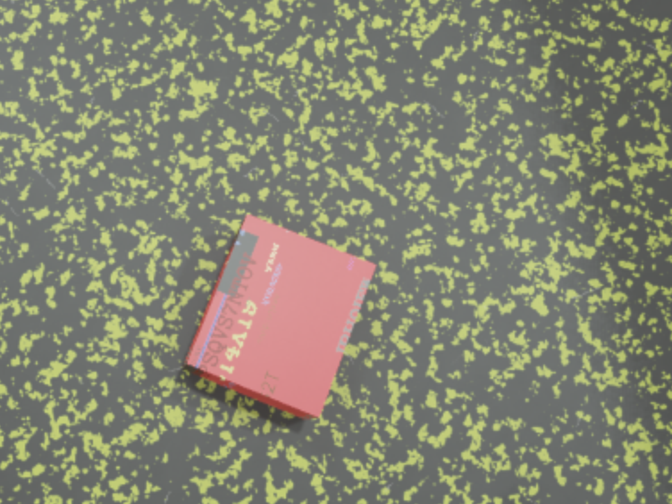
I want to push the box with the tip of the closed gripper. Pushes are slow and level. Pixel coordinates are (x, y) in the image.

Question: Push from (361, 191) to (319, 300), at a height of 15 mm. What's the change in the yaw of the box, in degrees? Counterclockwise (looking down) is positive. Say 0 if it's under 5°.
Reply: -23
